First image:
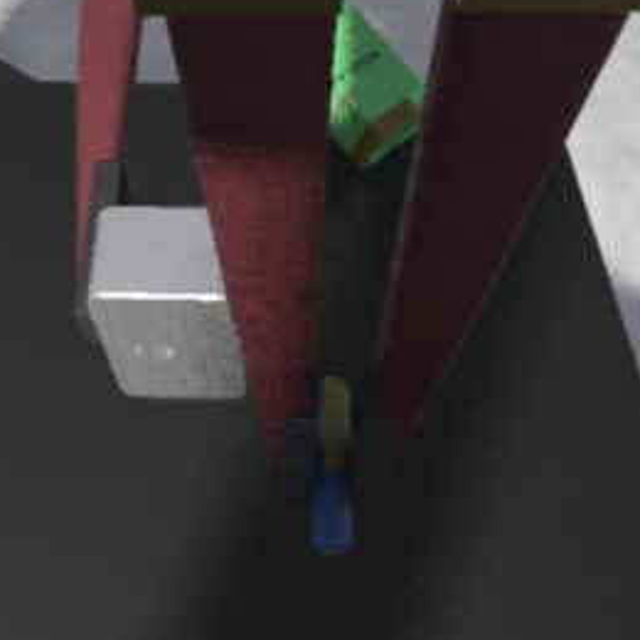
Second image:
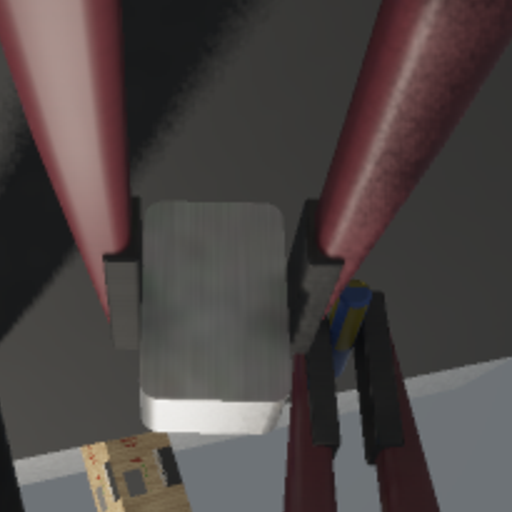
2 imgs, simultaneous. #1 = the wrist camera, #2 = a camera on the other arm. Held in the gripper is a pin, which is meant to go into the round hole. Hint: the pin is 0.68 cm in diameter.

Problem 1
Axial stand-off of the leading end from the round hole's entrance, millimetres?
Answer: 0.3 mm

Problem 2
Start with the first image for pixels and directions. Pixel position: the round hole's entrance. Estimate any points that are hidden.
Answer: (154,351)

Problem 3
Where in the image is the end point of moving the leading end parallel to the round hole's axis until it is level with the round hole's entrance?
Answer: (330,382)

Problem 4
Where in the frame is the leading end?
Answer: (330,384)

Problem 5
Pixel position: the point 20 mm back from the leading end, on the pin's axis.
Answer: (330,477)

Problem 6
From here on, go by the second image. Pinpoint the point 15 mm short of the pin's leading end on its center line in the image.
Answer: (342,327)

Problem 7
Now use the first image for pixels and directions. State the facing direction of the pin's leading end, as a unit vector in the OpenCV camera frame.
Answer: [0.04, -0.89, 0.45]

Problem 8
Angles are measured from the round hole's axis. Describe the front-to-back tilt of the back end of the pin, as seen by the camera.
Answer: Leaning toward the camera

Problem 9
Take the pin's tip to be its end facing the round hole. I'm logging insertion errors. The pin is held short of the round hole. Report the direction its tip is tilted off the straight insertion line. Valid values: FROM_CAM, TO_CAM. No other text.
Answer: FROM_CAM

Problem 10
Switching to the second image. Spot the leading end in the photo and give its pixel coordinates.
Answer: (355,291)

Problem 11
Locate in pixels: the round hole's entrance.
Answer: (191,338)

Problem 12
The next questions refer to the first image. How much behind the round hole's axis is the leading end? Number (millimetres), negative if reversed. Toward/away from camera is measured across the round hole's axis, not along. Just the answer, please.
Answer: 8.9

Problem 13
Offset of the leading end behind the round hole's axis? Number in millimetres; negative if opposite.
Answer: 8.9

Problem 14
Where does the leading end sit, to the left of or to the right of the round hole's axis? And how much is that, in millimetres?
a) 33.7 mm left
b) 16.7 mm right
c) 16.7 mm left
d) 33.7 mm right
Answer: d

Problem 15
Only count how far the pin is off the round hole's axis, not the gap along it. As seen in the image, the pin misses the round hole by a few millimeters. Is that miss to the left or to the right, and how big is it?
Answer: To the right, 33.7 mm

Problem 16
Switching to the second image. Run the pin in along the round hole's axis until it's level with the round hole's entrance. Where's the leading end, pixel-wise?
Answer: (355,290)

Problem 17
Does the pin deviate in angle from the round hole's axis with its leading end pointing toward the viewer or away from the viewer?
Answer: Away

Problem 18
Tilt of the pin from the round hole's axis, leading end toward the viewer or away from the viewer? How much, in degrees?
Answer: 4.2 degrees away
